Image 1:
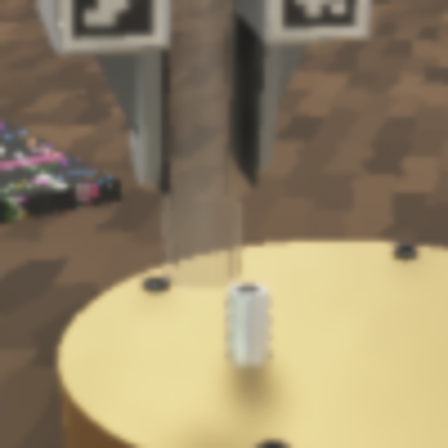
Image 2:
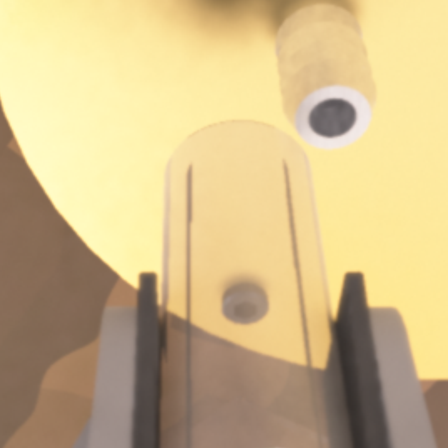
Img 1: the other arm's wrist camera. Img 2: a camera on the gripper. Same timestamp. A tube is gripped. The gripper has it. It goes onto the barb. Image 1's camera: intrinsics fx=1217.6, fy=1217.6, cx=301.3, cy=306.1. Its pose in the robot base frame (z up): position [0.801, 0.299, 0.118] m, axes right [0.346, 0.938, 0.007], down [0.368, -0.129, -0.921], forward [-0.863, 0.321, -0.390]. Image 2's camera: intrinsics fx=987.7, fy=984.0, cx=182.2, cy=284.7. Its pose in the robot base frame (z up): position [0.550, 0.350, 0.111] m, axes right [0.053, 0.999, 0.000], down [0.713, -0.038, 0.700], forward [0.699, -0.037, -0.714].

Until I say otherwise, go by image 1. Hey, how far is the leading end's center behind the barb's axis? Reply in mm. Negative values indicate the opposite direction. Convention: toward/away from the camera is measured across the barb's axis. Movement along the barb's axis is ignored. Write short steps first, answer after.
Image 1: leading end at [203, 276], barb at [247, 289]
Image 2: leading end at [237, 179], barb at [332, 118]
Let g be the gap along the axis, d the offset away from image 1's camera, and s the offset to the right in image 1
s ≈ -7.9 mm
In image 1 it looks 2.4 mm out along the axis: 0.93 g + 0.38 d + 0.01 s = 2.4
In image 2 it looks 3.7 mm out along the axis: 0.58 g - 0.72 d + 0.38 s = 3.7
Solving: g = 4.9 mm, d = -5.4 mm
=> -5.4
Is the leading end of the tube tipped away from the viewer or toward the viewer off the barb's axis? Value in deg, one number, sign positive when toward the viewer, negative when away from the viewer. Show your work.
If it were straight, the tube would be seen about 69° from end-on
It's seen about 69° from end-on
Its rear end leans 69 - 69 = 0°
=> 0
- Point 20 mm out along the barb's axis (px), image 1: [246, 184]
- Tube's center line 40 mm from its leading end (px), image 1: [196, 48]
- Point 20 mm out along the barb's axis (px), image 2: [360, 264]
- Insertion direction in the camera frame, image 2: [0.00, -0.70, 0.71]
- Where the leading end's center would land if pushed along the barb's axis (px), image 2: [235, 147]
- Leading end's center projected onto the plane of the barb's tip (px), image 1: [203, 301]
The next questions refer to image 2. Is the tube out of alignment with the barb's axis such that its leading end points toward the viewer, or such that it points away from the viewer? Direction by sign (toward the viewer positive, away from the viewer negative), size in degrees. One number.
0
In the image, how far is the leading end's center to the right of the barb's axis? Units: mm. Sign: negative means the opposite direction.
-9.4
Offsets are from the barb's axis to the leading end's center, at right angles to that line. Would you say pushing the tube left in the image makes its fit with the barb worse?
Yes
